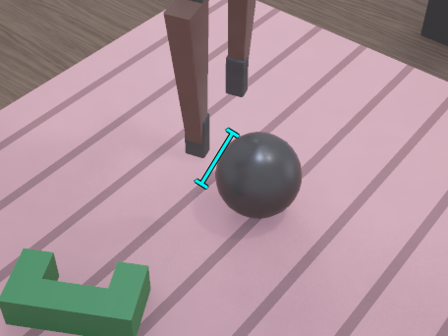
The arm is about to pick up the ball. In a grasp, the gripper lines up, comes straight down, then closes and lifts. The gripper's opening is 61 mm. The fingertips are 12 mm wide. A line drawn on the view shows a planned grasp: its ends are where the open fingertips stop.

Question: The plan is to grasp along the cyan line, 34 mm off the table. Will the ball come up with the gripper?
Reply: No.
